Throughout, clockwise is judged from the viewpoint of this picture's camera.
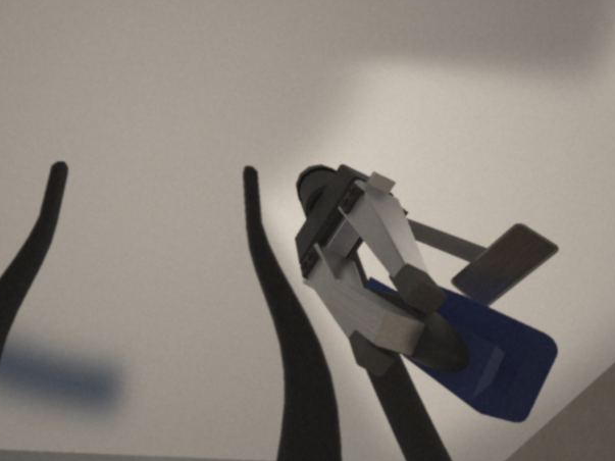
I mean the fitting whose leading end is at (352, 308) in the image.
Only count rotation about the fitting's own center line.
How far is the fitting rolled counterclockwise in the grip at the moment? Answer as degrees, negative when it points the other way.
15
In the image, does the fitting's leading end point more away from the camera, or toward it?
toward
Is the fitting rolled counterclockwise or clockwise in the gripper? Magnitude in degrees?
15° counterclockwise
